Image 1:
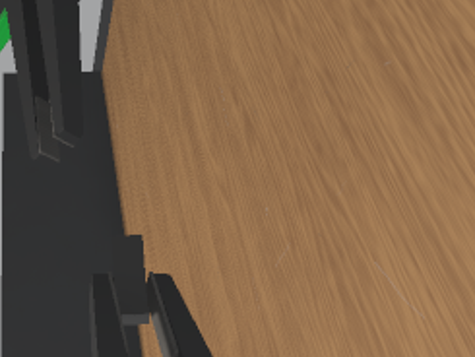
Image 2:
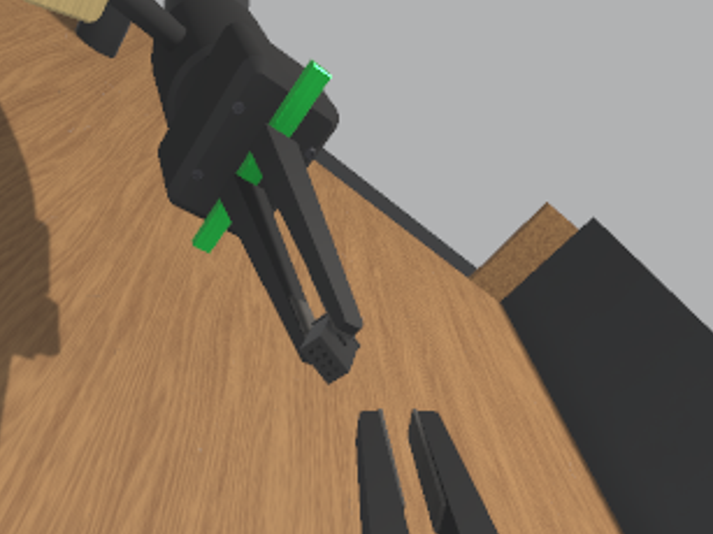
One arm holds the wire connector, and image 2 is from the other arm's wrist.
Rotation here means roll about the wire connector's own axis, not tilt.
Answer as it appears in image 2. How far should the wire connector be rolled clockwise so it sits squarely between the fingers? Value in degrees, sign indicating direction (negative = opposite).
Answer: -13
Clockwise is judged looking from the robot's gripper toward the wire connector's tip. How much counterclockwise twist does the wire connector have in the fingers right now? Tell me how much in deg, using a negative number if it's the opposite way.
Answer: +13
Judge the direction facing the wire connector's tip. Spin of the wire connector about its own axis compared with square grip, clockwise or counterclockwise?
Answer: Clockwise
